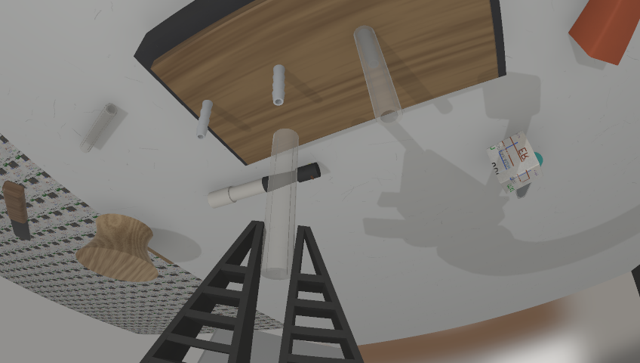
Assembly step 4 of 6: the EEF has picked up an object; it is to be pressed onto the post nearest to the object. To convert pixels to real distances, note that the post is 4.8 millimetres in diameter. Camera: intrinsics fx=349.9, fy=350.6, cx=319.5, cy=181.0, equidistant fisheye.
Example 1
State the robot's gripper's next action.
Tilt the object's back end 4° right, pivoting on its leading end. Shift the object 2.7 mm left and 3.2 mm away from the camera. Then guide it straight on.
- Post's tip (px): [278, 101]
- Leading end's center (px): [285, 136]
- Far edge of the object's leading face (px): [285, 145]
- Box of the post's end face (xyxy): [273, 98, 283, 105]
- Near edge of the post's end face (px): [278, 97]
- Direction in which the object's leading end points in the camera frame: [-0.01, -0.80, 0.60]
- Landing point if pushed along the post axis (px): [285, 95]
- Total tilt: 4°
